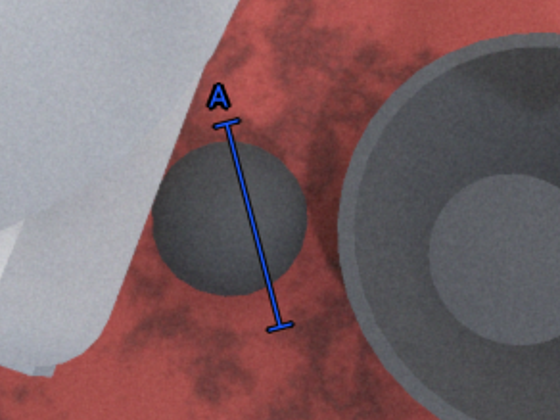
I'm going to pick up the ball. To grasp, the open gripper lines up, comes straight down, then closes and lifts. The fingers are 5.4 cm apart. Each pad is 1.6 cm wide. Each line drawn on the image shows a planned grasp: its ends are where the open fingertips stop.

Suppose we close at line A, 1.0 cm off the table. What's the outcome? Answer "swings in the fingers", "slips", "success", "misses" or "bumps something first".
success
